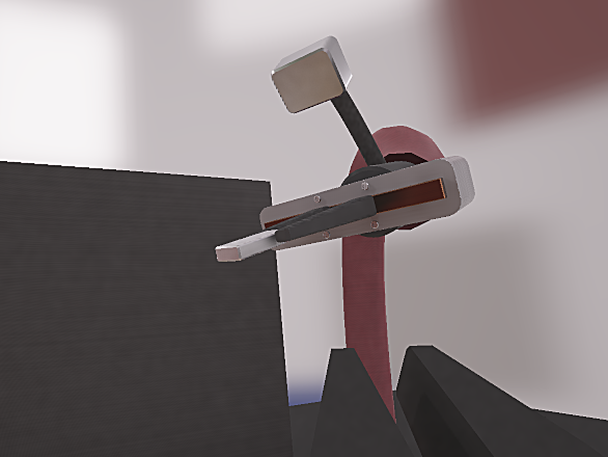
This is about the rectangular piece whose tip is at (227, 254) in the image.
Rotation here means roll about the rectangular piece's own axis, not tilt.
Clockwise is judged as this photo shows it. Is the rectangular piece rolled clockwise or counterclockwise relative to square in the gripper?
Clockwise

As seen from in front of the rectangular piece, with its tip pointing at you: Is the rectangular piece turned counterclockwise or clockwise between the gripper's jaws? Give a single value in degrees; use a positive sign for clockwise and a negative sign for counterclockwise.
+6.0

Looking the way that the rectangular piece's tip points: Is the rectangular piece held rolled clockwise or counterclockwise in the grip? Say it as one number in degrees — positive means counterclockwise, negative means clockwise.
+6.0

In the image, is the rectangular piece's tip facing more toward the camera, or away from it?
Toward
